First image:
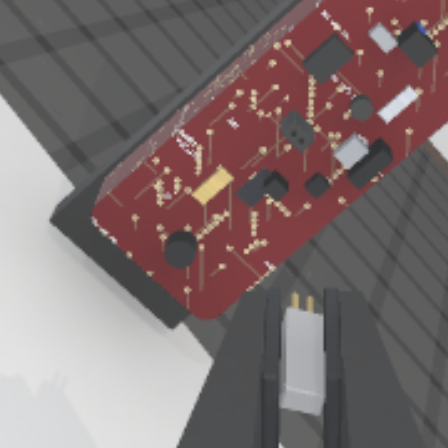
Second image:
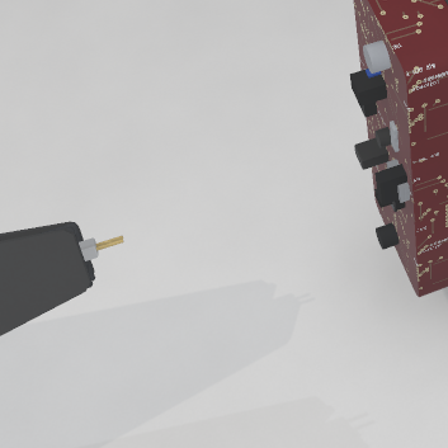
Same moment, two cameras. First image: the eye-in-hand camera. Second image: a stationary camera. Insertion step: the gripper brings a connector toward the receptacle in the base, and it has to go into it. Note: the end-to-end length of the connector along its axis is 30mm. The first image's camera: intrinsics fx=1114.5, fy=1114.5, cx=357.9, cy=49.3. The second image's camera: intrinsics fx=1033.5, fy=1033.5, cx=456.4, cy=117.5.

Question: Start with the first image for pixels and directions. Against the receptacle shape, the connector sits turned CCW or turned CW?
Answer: CCW
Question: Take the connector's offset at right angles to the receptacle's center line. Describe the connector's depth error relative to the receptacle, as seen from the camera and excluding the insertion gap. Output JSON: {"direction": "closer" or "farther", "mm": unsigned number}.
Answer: {"direction": "farther", "mm": 1}
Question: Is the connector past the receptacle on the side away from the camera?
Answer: Yes
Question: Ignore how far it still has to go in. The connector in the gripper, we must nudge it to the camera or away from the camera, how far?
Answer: To the camera, 1 mm.
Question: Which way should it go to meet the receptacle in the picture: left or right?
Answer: Left
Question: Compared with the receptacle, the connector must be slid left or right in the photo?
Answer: Left
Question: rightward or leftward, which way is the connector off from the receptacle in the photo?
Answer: rightward
